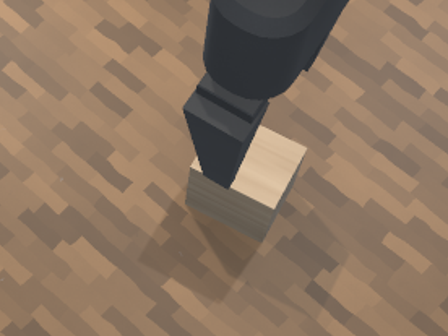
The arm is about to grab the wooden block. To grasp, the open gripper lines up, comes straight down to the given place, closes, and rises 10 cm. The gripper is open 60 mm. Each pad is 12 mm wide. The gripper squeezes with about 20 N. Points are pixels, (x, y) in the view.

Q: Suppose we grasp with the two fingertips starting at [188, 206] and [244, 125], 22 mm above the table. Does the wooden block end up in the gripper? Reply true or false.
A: true
